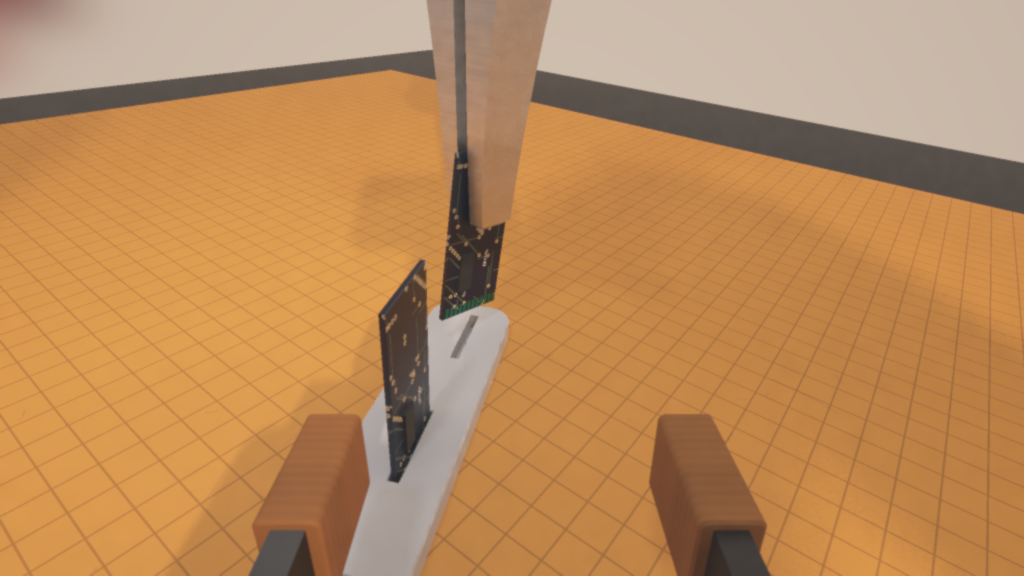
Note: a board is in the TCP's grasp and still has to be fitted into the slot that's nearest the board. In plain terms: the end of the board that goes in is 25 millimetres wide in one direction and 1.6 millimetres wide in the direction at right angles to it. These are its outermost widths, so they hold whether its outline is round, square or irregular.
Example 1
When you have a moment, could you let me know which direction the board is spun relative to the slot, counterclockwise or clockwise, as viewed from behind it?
Clockwise

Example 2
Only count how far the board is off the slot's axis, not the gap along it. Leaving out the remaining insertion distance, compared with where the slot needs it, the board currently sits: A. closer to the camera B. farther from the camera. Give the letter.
B

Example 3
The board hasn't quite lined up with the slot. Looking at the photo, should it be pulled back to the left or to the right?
It should be pulled back to the left.

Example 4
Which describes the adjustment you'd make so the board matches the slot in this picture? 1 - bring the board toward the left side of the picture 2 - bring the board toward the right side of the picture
1

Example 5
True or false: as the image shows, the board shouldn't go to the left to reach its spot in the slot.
False

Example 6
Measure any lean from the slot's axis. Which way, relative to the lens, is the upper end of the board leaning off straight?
Away from the lens

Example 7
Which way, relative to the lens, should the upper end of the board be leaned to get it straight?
Toward the lens

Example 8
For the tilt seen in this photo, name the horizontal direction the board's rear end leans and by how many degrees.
Right, 5°
